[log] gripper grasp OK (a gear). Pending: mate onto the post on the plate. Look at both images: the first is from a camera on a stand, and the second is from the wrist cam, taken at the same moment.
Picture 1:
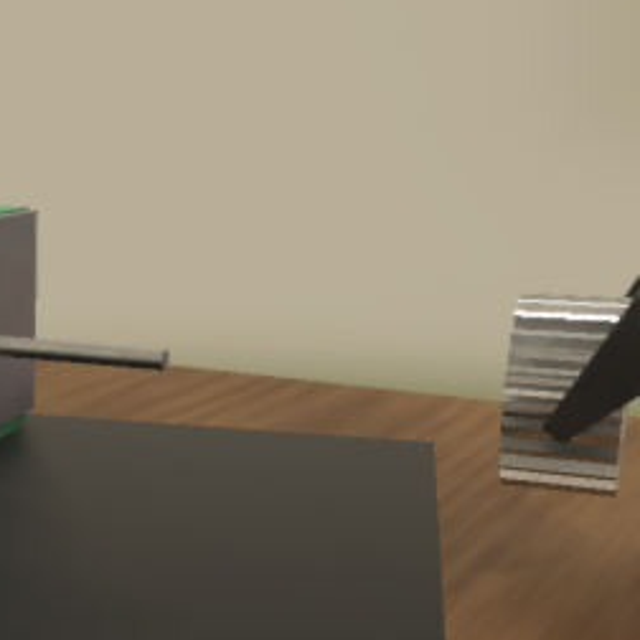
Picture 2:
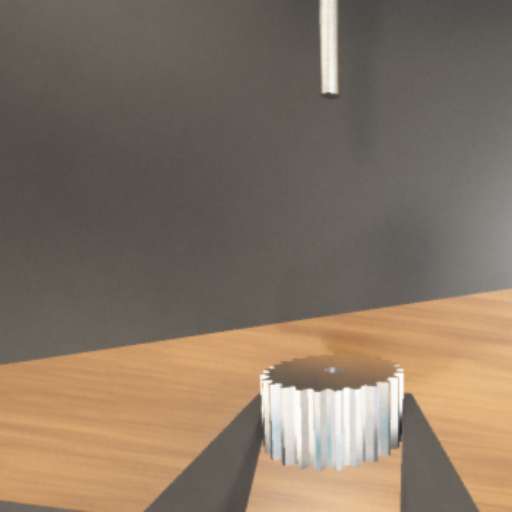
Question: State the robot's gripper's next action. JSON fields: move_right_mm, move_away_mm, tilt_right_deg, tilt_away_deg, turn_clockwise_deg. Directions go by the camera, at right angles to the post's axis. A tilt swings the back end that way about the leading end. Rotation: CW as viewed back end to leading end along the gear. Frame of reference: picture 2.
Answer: {"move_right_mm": 0.0, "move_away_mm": 0.0, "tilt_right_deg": 0, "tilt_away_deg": 0, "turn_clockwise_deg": 0}
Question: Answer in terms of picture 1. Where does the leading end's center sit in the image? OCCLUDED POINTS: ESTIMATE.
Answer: (513, 388)
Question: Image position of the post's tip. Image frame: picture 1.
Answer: (165, 359)
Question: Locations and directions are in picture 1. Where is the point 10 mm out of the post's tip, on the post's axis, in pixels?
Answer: (202, 363)
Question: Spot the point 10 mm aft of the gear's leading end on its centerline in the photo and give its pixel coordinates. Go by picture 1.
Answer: (561, 392)
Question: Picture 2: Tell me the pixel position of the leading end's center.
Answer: (334, 369)
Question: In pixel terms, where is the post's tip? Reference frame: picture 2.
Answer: (330, 95)
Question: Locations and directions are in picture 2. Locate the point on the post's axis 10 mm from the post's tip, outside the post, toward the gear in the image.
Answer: (330, 131)
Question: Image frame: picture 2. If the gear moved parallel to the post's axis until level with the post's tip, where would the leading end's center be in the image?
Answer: (330, 95)
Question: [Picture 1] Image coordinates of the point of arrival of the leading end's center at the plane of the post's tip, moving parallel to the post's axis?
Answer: (165, 360)
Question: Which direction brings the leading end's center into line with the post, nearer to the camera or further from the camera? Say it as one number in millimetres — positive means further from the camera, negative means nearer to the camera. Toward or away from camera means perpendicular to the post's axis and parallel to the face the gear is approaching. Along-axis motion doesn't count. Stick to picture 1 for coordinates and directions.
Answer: 0
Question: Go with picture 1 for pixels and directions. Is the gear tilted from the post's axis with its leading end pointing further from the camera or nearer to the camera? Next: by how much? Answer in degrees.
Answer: 0°
